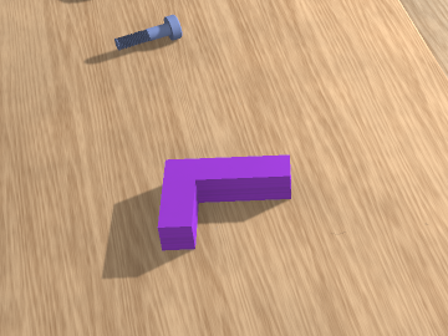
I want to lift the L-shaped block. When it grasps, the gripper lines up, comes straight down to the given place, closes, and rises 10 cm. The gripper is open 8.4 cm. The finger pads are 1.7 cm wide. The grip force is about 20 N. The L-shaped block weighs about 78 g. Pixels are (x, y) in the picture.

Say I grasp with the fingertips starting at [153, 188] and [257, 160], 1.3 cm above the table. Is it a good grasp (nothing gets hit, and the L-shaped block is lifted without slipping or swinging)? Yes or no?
No
